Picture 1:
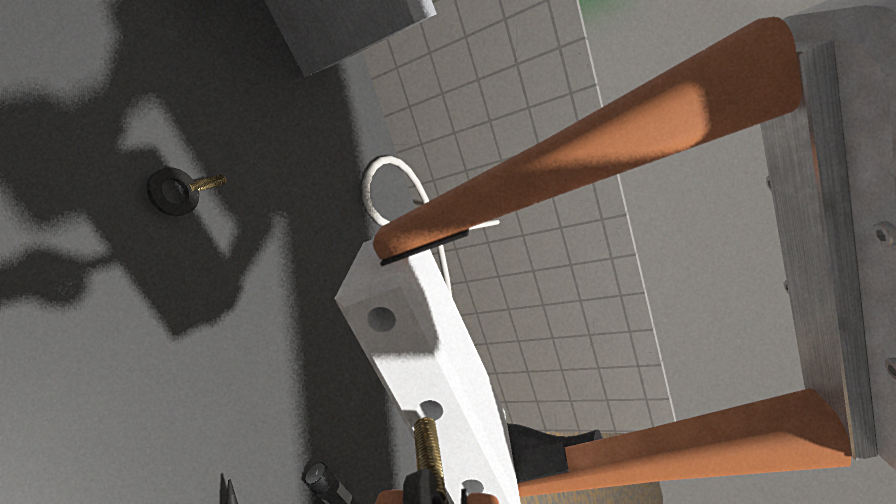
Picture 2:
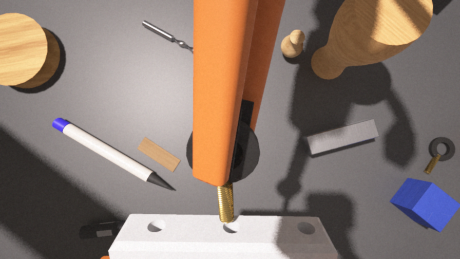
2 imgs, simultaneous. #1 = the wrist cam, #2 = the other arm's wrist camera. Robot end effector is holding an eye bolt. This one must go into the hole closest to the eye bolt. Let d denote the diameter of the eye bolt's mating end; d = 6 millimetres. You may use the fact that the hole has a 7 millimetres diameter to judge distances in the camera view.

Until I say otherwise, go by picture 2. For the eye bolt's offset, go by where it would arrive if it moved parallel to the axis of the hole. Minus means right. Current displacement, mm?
2.1 mm
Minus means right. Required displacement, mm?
-2.1 mm
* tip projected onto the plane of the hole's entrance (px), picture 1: (425, 419)
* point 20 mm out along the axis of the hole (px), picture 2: (233, 182)
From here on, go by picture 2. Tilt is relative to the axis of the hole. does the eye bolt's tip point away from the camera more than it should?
yes
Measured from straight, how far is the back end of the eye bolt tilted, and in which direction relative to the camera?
6.8°, toward the camera
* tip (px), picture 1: (424, 425)
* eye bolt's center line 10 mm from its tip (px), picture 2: (225, 198)
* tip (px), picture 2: (226, 218)
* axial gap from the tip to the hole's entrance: 2.3 mm
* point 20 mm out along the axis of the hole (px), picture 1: (426, 472)
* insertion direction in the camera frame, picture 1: [0.00, -0.36, 0.93]
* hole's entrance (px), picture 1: (430, 410)
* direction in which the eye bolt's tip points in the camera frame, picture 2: [0.03, 0.90, 0.44]
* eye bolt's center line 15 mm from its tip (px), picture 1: (430, 472)
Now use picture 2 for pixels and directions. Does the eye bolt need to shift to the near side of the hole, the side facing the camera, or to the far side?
near
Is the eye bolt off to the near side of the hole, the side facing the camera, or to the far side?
far
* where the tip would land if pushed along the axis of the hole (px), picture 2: (226, 222)
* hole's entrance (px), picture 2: (231, 226)
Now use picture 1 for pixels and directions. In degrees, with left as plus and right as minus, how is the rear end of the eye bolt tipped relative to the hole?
-7.5°
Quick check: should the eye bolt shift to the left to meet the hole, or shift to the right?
It should shift to the right.
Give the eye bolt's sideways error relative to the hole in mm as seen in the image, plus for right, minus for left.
-1.1 mm
